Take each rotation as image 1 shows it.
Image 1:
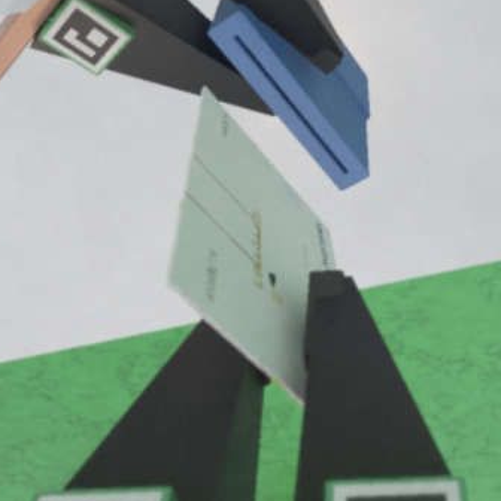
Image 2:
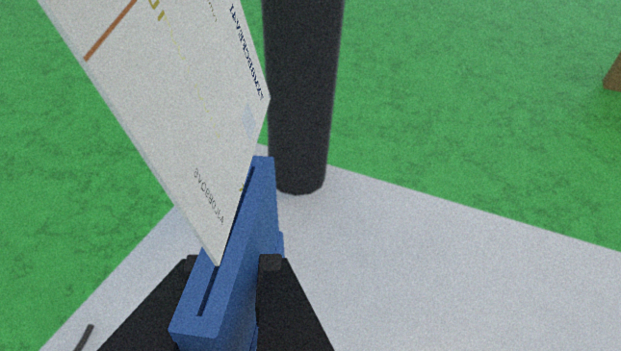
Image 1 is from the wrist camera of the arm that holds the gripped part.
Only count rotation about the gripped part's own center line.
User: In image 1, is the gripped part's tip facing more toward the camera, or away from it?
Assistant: Away

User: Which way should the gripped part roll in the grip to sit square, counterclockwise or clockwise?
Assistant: Clockwise

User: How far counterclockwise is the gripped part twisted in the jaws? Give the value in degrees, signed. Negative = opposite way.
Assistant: 31
